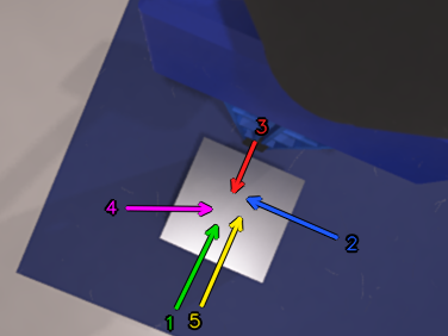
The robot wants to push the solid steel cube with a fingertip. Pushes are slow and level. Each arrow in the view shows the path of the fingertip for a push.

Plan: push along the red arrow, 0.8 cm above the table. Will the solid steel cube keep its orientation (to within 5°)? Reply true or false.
true
